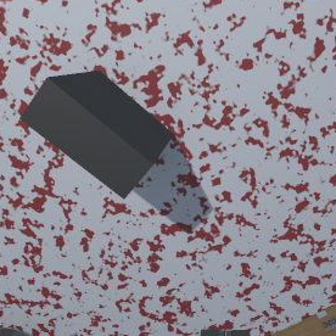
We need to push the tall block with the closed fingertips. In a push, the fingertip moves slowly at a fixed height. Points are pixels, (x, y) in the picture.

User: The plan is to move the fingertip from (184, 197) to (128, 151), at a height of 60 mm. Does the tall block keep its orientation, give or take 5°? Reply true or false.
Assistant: true
